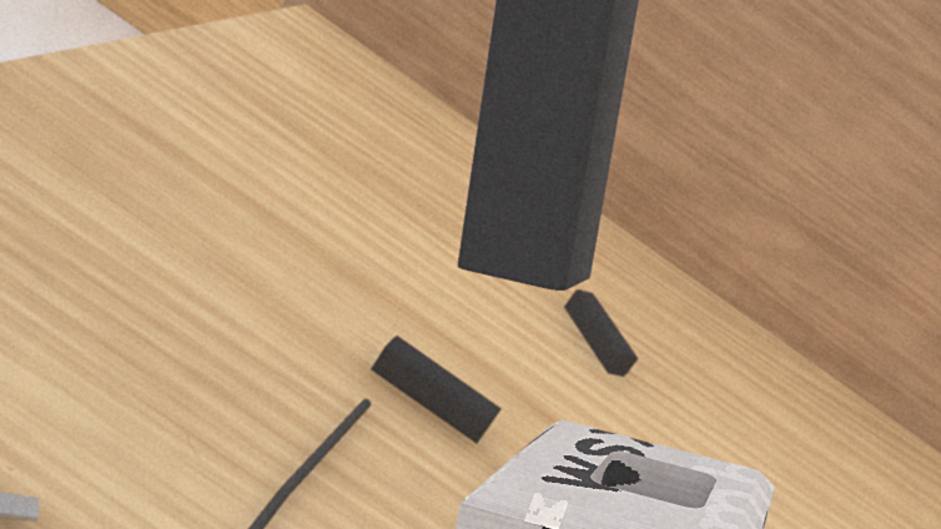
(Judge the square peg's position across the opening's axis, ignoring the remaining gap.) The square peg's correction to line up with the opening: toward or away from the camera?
Toward
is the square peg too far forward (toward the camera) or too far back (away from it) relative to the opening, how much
too far back, 3.7 mm
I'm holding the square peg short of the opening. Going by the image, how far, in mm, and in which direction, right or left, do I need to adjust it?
18.5 mm, right
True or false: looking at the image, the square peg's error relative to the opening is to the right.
False
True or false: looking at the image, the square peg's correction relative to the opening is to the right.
True
